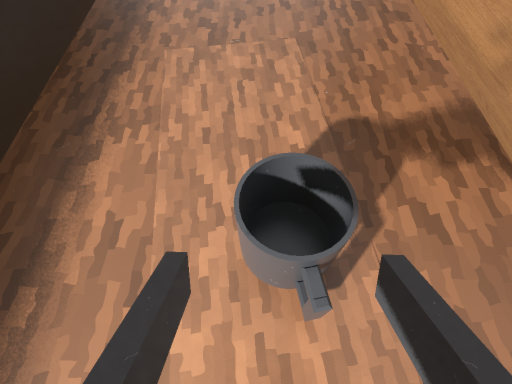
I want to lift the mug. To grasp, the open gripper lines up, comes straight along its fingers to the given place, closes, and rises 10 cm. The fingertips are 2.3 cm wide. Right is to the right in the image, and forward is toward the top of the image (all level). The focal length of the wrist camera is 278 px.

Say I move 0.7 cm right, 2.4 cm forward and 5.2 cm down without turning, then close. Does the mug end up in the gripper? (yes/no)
yes

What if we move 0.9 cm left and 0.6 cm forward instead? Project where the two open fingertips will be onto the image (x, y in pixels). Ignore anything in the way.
(172, 259) and (356, 262)

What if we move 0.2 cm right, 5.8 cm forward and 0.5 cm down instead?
(207, 176) and (356, 178)

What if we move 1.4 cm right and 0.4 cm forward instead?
(220, 264) and (406, 267)

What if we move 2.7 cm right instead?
(245, 272) and (435, 275)
